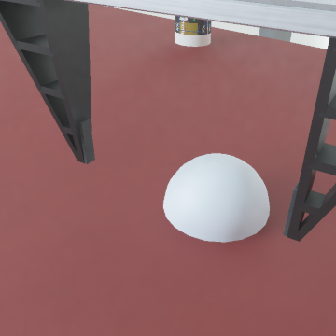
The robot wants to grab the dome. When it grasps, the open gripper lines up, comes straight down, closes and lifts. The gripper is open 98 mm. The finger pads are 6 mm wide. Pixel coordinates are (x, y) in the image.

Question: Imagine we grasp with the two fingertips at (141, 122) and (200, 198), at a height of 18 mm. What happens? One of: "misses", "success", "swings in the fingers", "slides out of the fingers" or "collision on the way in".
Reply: collision on the way in
